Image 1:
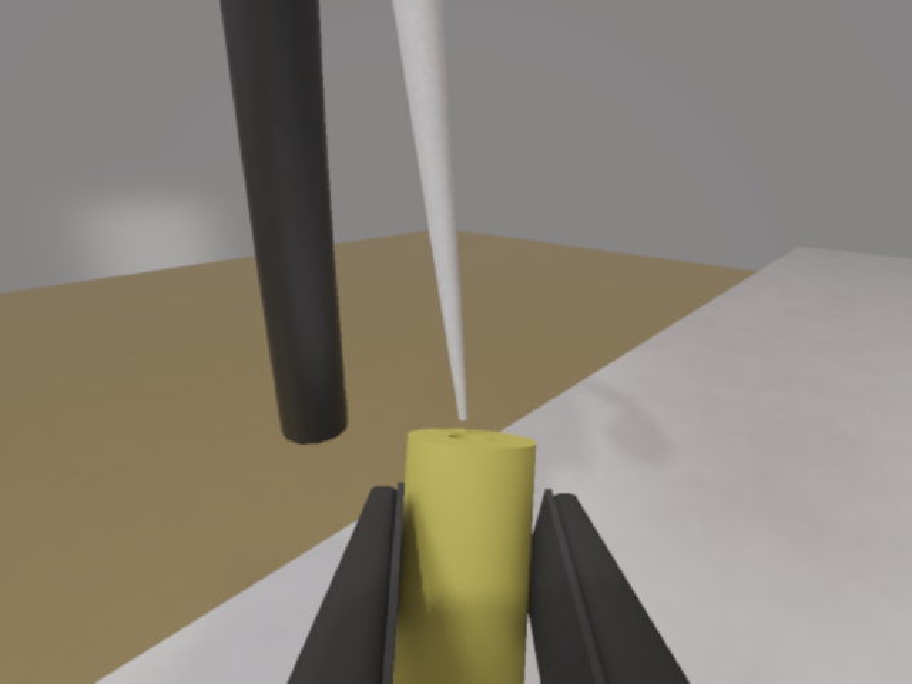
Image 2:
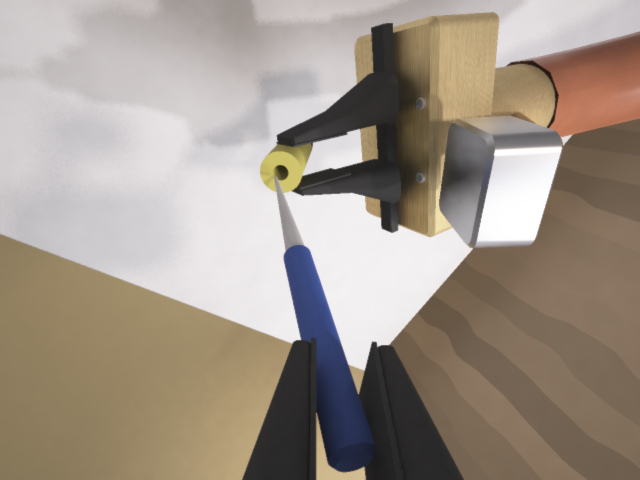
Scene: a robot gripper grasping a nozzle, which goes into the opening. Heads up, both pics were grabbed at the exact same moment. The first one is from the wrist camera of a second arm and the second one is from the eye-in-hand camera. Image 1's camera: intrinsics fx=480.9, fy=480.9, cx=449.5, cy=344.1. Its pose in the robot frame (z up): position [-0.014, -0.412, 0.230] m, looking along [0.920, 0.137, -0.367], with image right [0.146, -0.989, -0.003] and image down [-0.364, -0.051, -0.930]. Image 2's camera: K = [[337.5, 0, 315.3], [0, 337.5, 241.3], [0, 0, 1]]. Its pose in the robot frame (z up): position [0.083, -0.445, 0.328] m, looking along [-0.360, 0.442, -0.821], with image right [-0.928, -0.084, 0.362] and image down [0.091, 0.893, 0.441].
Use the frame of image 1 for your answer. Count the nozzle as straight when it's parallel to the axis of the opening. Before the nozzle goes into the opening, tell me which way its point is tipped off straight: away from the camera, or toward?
Away

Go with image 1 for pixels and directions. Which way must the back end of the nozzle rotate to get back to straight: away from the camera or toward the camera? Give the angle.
Away from the camera, 16°

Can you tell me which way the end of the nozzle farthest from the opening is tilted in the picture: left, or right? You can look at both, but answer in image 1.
Left

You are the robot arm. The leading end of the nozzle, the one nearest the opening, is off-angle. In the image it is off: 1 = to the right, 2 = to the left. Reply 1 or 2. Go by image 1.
1

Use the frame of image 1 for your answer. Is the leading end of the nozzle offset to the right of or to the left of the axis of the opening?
left

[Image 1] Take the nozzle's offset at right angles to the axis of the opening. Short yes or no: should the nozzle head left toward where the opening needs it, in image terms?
No

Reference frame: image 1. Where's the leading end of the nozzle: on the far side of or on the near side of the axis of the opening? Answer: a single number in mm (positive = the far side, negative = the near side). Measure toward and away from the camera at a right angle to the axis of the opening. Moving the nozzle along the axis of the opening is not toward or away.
+2

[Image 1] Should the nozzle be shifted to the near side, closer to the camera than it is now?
Yes

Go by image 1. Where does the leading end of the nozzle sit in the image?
[463, 418]

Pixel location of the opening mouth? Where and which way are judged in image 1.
[471, 437]

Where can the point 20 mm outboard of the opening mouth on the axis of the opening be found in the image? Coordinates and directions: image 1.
[479, 293]

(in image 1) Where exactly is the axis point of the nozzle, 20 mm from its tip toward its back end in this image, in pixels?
[448, 277]

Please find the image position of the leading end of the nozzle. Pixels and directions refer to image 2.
[275, 177]

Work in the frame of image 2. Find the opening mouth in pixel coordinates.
[280, 172]

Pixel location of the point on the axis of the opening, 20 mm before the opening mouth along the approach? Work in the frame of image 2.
[272, 186]

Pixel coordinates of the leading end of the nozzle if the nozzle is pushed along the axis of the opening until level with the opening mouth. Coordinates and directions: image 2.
[276, 175]

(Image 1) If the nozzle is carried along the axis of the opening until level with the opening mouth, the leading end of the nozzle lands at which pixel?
[462, 435]

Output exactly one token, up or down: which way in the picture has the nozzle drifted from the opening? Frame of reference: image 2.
down

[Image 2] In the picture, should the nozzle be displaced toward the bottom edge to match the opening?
No
